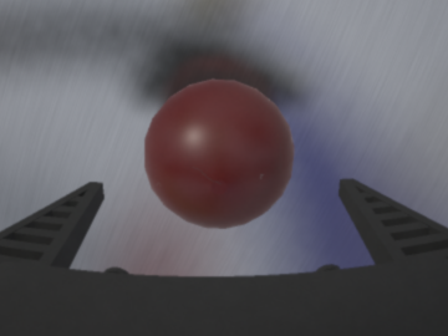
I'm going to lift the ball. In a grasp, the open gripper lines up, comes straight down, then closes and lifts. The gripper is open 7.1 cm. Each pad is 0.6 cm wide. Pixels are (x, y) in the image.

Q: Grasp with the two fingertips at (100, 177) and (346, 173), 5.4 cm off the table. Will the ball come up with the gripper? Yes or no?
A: No
